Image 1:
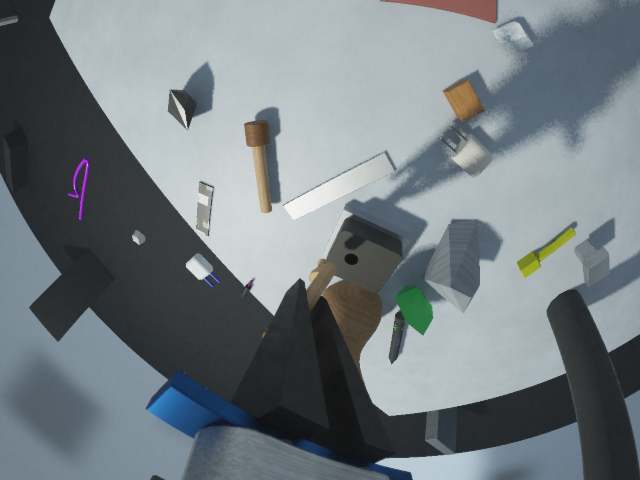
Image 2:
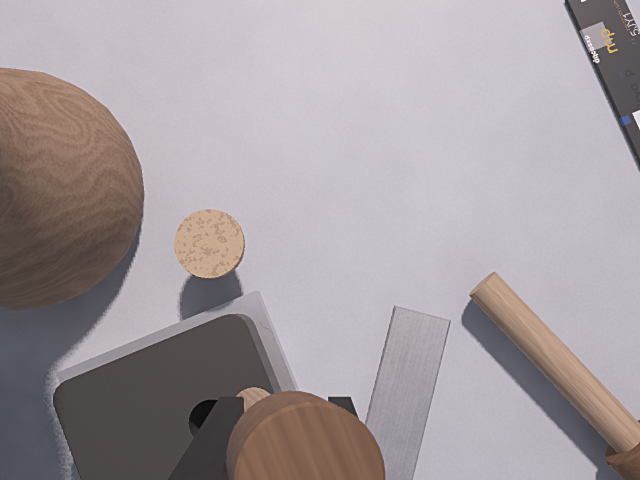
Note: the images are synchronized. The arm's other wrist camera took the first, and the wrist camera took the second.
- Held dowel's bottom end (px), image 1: (330, 268)
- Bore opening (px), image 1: (351, 259)
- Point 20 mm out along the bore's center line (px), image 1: (347, 274)
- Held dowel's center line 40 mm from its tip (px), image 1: (309, 298)
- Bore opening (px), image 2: (211, 422)
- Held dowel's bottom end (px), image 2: (253, 410)
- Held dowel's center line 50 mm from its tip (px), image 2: (278, 441)
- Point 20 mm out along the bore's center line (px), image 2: (198, 435)
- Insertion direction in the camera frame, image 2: [0.00, 0.10, 0.99]
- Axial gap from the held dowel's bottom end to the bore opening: 21 mm
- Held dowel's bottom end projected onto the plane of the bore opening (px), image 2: (260, 399)
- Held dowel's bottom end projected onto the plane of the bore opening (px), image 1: (335, 252)

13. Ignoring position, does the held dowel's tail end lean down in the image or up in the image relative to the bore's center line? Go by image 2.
Up

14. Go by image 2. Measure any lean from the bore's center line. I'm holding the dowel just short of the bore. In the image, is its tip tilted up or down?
Down

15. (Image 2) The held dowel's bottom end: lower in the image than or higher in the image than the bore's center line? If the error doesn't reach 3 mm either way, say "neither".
Higher

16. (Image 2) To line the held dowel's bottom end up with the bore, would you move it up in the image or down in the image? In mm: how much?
Down, 6 mm

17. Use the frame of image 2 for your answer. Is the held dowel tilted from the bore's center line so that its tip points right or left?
Left

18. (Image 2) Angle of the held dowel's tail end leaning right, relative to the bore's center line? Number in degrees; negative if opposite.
10.8

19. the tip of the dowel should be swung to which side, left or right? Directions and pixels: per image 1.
left

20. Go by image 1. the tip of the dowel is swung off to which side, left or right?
right

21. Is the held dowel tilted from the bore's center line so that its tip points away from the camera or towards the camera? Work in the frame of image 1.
Away

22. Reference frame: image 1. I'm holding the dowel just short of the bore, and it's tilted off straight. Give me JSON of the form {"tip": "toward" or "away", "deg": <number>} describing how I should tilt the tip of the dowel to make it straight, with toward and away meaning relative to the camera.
{"tip": "toward", "deg": 4.4}
